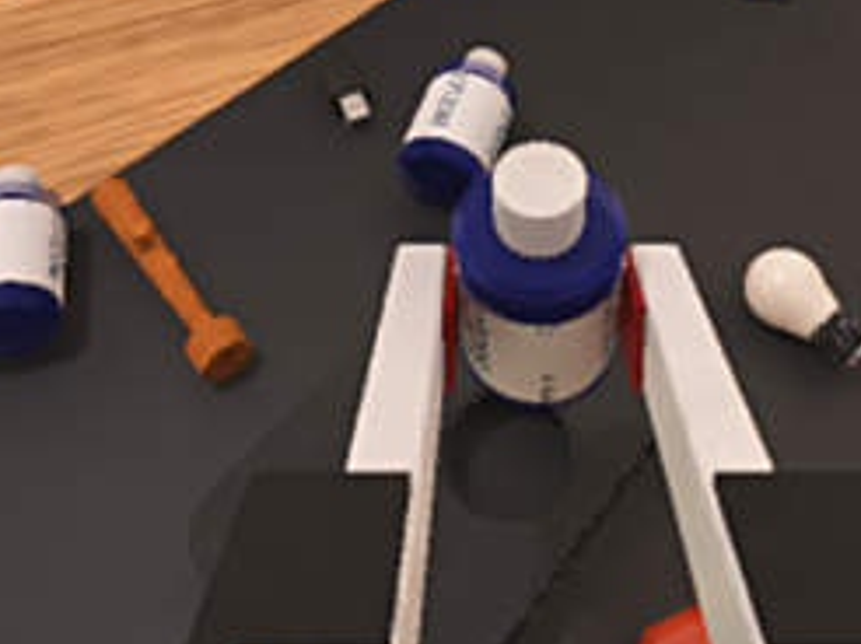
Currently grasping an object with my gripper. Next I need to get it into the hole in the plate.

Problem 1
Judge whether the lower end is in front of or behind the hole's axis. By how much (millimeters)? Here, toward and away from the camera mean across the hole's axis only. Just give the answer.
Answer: In front, 1 mm

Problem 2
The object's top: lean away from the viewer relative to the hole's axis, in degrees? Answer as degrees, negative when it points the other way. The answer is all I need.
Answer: -1

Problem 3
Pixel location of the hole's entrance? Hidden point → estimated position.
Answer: x=509, y=447

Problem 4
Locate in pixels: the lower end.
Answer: x=537, y=344

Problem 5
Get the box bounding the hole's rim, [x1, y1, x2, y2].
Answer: [446, 386, 573, 515]

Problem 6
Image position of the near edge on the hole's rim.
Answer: x=507, y=515

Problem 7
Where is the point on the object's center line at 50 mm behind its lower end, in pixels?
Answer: x=539, y=213

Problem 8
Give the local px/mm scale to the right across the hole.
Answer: 3.7

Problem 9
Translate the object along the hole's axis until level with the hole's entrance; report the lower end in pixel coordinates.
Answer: x=533, y=451
